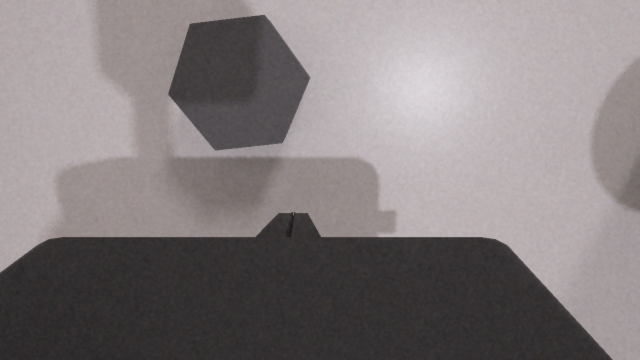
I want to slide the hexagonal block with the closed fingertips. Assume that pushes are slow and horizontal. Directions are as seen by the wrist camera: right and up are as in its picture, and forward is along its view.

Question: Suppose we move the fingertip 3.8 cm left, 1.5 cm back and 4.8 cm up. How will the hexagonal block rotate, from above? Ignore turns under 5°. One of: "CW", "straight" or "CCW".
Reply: CW

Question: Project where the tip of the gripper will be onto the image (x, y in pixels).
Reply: (193, 96)

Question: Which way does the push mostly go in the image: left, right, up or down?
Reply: up

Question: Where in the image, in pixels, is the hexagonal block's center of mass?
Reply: (243, 85)

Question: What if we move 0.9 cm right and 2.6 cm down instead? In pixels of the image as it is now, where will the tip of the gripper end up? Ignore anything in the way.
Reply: (315, 277)

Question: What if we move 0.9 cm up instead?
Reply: (293, 197)
